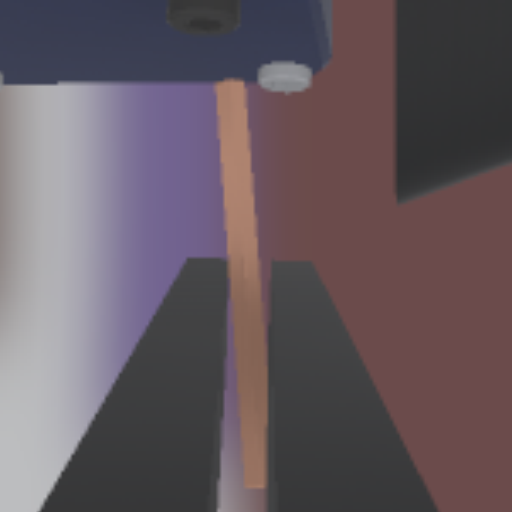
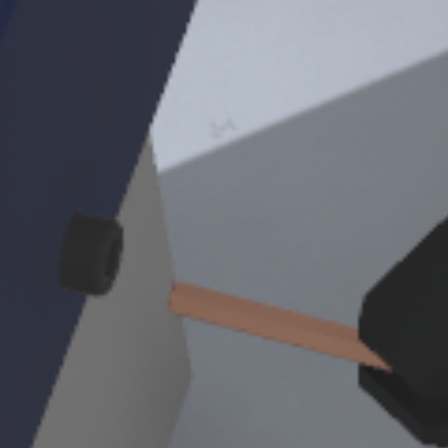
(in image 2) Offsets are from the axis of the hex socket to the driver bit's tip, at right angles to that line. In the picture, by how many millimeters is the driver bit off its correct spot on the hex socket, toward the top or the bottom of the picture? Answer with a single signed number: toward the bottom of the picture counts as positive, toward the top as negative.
+2.1 mm

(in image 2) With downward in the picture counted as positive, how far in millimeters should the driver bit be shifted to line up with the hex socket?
-2.1 mm

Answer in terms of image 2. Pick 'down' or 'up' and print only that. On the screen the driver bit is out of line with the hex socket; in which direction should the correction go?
up

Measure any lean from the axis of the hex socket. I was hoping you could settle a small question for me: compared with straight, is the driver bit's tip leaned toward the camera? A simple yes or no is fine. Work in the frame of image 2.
Yes

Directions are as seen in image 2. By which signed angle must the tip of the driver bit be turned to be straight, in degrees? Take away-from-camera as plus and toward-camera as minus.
+6°

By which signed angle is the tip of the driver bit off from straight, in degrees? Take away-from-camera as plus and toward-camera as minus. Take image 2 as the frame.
-6°

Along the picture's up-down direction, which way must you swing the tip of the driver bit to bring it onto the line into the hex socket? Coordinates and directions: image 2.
Downward

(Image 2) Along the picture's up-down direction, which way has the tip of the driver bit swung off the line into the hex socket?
Upward

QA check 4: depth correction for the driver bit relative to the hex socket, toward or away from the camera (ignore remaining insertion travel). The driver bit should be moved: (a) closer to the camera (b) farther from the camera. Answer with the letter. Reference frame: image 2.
a

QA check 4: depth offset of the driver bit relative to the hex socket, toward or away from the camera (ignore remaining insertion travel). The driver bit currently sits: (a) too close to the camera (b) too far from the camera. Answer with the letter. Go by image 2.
b

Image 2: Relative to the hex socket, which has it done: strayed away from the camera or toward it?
away
